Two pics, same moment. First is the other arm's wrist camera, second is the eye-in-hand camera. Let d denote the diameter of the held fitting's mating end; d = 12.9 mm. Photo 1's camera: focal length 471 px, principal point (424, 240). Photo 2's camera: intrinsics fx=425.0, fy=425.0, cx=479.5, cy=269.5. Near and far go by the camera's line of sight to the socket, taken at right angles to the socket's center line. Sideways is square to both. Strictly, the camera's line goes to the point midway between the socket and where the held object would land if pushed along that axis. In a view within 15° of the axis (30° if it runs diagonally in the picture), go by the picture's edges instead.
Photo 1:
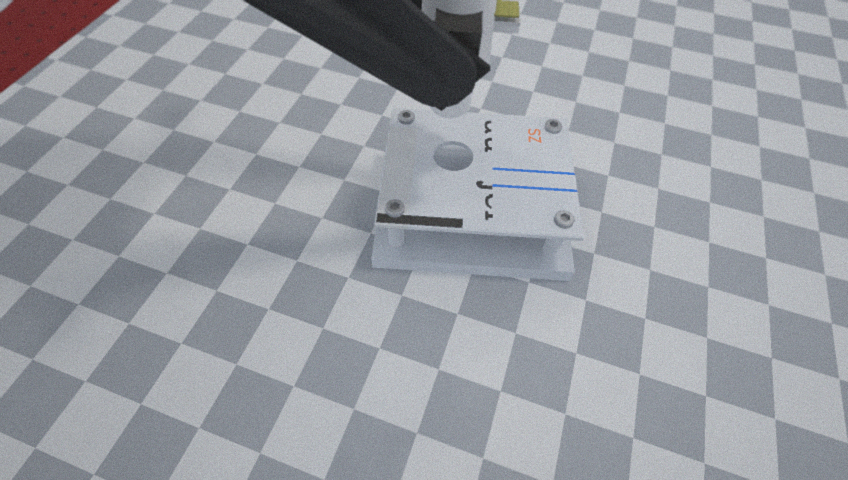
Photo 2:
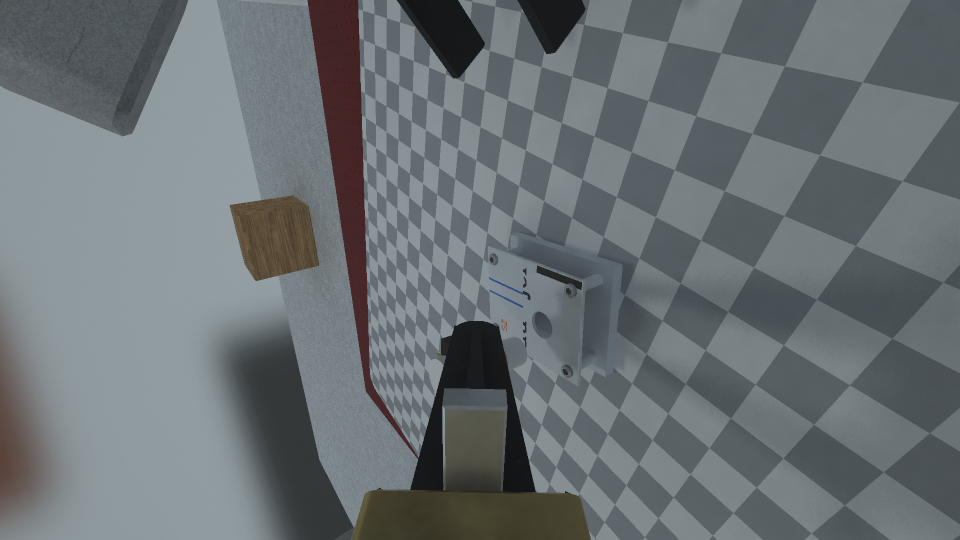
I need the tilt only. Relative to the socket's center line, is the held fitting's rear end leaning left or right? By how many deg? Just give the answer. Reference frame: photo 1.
right, 0.5 degrees
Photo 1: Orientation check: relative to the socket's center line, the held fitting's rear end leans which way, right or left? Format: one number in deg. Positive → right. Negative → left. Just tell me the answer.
0.5
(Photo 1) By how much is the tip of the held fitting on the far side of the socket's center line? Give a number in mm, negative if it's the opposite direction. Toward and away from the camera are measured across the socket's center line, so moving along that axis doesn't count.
5.0
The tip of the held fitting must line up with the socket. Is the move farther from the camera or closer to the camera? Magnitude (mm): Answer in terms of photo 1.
closer, 5.0 mm
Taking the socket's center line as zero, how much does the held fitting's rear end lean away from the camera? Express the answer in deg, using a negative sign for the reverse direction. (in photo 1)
-4.3
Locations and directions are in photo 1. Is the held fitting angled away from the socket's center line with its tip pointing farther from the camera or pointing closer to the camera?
farther
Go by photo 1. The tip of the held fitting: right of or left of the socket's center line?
left
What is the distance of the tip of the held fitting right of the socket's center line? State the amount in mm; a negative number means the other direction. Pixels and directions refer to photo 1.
-2.7
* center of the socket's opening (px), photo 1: (453, 155)
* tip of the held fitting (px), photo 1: (449, 103)
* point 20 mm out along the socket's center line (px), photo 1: (458, 107)
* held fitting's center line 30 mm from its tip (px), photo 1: (458, 11)
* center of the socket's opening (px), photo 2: (541, 325)
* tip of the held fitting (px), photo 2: (517, 350)
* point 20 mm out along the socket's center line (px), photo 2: (508, 340)
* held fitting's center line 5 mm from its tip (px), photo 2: (508, 353)
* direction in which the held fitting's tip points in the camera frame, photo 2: [0.80, -0.18, 0.57]
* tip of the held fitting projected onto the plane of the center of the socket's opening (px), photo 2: (545, 337)
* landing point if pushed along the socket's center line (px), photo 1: (446, 143)
